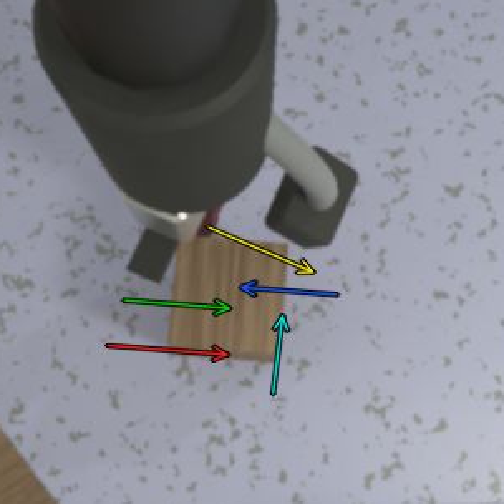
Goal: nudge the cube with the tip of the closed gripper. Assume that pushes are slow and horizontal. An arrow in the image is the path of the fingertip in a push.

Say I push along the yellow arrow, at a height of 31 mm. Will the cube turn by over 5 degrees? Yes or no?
Yes
